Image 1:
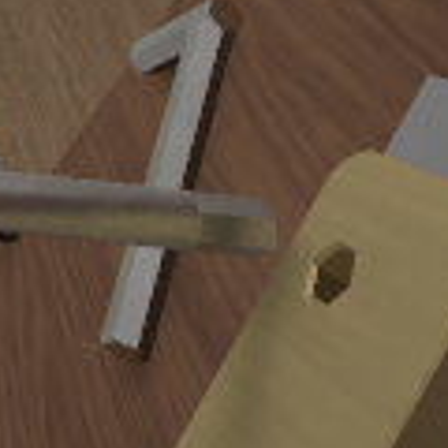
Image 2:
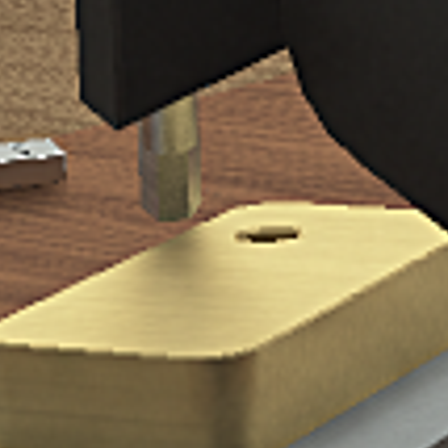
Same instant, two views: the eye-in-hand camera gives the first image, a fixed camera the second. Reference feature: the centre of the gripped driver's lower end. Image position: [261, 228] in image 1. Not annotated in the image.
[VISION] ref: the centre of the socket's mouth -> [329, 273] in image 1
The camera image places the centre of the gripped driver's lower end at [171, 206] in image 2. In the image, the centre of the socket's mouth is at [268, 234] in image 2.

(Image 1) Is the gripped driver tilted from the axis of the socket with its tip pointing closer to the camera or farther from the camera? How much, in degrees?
farther, 15 degrees

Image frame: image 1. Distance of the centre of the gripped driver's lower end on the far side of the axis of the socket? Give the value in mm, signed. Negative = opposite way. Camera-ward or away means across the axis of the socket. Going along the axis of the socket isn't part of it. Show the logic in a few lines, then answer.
Image 1: tip at [261, 228], socket at [329, 273]
Image 2: tip at [171, 206], socket at [268, 234]
Let g be the gap along the axis, d the offset away from image 1's camera, and s the offset downward in image 1
s ≈ -0.5 mm
In image 1 it looks 7.6 mm out along the axis: 0.88 g + 0.47 d = 7.6
In image 2 it looks -10.2 mm across the axis (right is positive): -0.89 d - 0.46 s = -10.2
Solving: g = 2.4 mm, d = 11.7 mm
So: +11.7

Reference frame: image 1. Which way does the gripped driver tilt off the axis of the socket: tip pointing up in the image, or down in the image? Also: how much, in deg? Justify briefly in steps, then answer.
Tip at [261, 228]
30 mm back along its center line: [20, 203]
If it were straight, that would be at [27, 88]
The difference has a component of 99.6 px down in the image
At about 8.41 px/mm, that's 99.6 / 8.41 = 11.8 mm
Its rear end leans asin(11.8 / 30) = 23° that way, so its tip points up in the image
So: up, 23 degrees
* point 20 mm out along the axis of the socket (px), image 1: [156, 169]
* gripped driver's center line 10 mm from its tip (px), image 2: [168, 134]
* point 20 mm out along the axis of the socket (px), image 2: [257, 49]
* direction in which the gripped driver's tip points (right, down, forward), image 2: [0.03, 0.81, 0.58]
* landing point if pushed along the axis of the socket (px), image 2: [172, 227]
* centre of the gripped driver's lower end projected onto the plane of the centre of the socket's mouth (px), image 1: [280, 239]

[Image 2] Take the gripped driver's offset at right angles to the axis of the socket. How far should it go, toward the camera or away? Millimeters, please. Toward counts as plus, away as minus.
+6.0 mm
